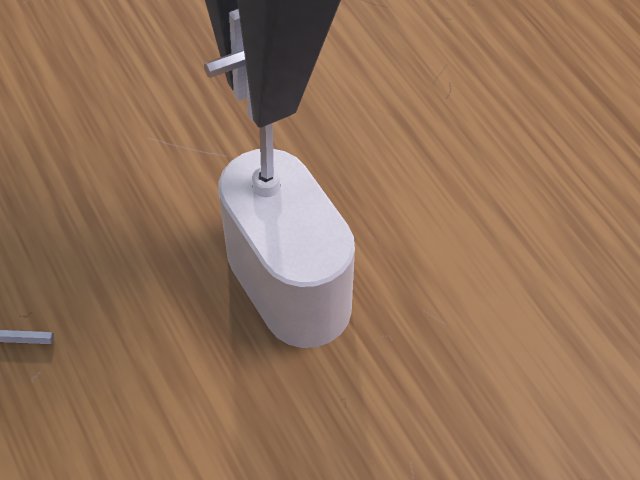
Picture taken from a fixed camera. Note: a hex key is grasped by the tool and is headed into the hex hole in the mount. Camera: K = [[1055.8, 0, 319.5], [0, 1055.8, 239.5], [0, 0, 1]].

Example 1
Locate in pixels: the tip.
(267, 174)
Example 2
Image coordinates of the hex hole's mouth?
(265, 175)
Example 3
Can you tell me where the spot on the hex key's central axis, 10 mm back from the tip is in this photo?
(266, 142)
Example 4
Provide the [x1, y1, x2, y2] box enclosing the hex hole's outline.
[258, 169, 272, 182]
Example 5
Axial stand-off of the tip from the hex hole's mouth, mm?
0 mm
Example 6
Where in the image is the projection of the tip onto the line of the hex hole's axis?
(265, 175)
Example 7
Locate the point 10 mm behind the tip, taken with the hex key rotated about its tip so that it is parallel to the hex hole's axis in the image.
(265, 146)
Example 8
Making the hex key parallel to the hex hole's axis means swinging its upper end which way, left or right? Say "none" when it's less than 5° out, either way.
none
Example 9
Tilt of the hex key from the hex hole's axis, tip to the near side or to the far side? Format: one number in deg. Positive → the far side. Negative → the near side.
-7
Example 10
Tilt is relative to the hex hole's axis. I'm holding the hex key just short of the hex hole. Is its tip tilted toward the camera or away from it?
Toward the camera.
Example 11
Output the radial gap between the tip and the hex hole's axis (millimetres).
0
